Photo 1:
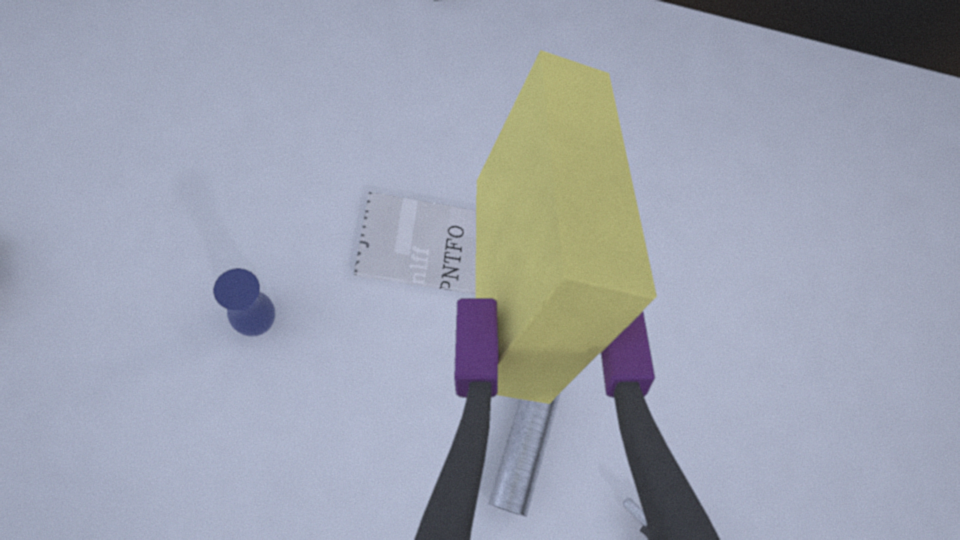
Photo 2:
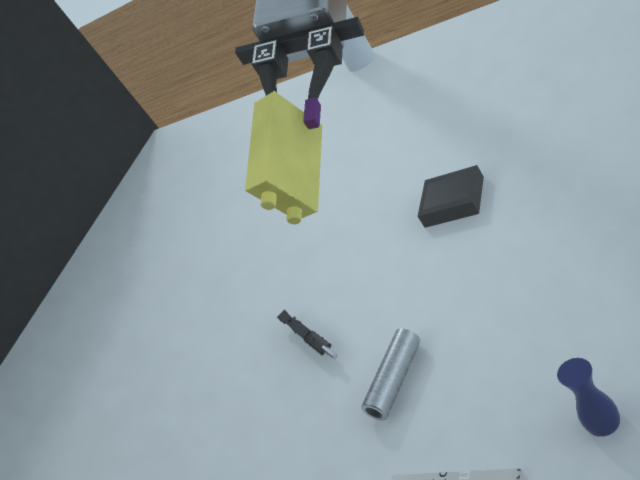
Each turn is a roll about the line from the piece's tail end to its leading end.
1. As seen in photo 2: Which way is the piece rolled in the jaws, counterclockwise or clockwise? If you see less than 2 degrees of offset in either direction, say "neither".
counterclockwise
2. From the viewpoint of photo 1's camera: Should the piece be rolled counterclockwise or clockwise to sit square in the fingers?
counterclockwise
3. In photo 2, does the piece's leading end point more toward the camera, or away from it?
toward
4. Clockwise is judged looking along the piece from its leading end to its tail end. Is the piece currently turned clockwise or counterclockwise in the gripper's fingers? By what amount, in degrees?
20 degrees counterclockwise
